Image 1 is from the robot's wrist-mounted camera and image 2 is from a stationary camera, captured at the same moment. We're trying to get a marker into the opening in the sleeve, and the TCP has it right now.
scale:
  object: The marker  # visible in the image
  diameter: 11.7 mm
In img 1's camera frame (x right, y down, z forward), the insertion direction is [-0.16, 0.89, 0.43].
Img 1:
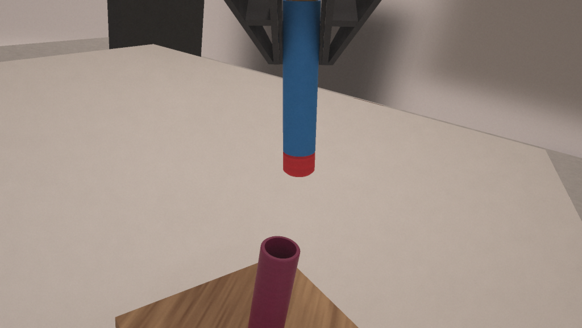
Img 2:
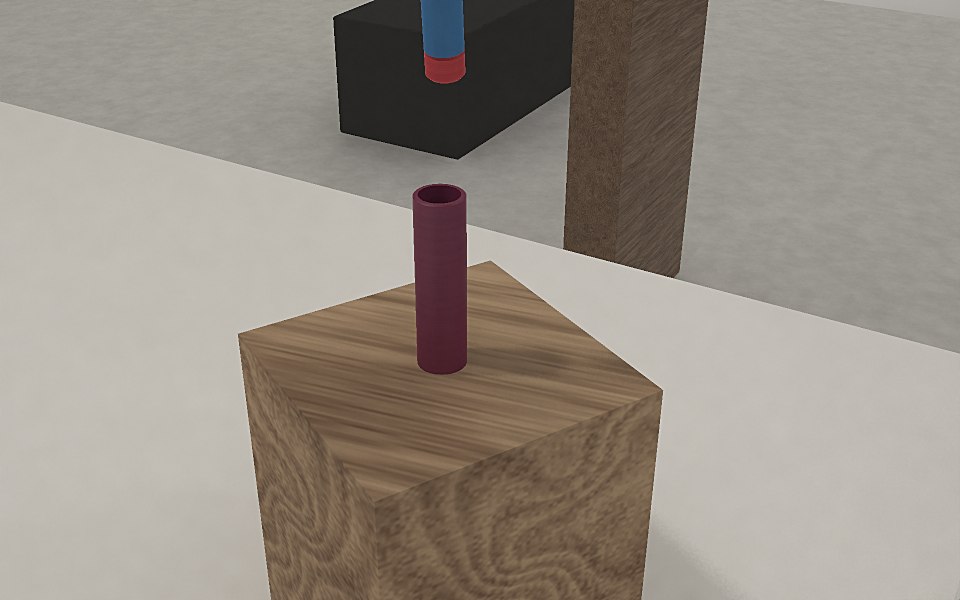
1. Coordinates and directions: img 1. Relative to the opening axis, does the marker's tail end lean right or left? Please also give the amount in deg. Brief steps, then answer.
Bottom at [298, 171]
50 mm back along its center line: [301, 28]
If it were straight, that would be at [325, 30]
The difference has a component of 24.1 px left
At about 3.18 px/mm, that's 24.1 / 3.18 = 7.6 mm
Its tail end leans asin(7.6 / 50) = 9° that way, so its bottom points right
Answer: left, 9 degrees
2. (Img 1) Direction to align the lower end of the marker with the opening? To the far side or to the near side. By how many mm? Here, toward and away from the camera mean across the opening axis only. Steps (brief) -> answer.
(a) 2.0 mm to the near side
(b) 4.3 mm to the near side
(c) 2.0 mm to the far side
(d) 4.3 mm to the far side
Img 1: bottom at [298, 171], opening at [280, 247]
Img 2: bottom at [445, 75], opening at [439, 194]
Let g be the gap along the axis, d the offset away from img 1's camera, and s the offset to the right in img 1
s ≈ 1.4 mm
In img 1 it looks 28.3 mm out along the axis: 0.79 g + 0.61 d = 28.3
In img 2 it looks 2.3 mm across the axis (right is positive): -0.97 d + 0.25 s = 2.3
Solving: g = 37.4 mm, d = -2.0 mm
Answer: c
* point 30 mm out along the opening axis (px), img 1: [292, 185]
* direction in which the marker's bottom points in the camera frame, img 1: [-0.01, 0.90, 0.43]
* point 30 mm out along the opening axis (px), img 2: [437, 101]
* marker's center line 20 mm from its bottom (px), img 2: [442, 10]
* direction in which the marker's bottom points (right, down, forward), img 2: [0.03, 0.78, 0.62]
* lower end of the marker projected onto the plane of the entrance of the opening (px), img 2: [447, 193]
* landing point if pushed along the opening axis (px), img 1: [283, 251]
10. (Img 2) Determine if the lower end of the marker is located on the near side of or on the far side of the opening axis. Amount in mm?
far side, 0.9 mm
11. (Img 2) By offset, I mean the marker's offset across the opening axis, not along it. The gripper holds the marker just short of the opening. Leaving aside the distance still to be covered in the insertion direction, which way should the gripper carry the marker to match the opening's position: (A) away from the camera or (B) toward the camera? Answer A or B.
B
